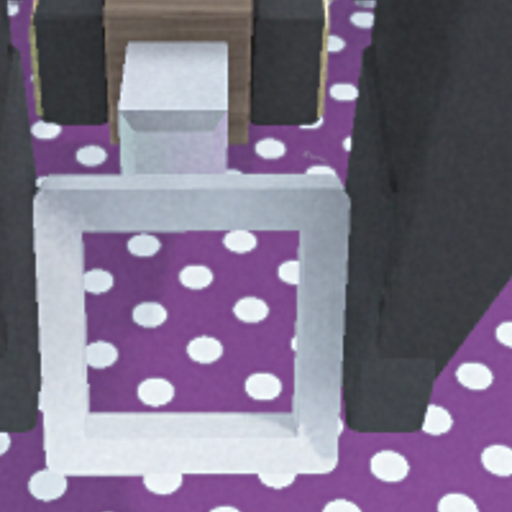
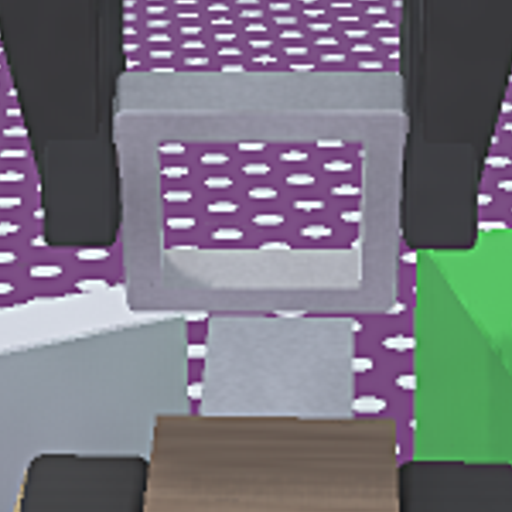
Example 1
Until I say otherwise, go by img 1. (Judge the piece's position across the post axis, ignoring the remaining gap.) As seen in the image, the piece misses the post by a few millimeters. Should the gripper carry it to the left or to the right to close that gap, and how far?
To the left, 2.6 mm
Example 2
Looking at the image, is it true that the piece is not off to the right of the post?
No
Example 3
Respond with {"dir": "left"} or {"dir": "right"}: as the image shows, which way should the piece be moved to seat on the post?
{"dir": "left"}
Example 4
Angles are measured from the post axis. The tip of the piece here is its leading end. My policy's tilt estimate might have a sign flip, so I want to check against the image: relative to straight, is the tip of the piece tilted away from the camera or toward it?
The tip is tilted away from the camera.
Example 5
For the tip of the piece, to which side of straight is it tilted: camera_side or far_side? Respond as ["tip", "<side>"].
["tip", "far_side"]
